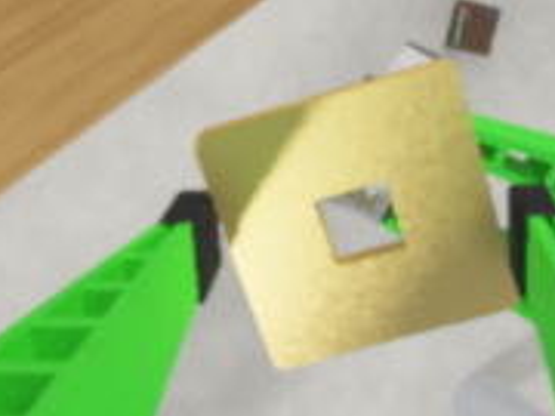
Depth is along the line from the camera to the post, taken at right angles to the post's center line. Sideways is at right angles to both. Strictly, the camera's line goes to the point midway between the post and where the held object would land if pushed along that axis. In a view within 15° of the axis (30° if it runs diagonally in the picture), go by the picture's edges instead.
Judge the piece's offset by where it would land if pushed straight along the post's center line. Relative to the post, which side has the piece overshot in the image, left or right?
Right

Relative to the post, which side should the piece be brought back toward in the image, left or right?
Left

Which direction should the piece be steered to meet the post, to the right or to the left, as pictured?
It should be steered to the left.

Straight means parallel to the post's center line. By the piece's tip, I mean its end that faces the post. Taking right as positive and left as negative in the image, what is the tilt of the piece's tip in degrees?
-6.5°

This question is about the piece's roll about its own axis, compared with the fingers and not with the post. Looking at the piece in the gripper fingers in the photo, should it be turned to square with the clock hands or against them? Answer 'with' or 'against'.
with

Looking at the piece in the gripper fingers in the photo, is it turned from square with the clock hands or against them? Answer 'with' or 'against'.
against

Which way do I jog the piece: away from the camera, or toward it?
toward
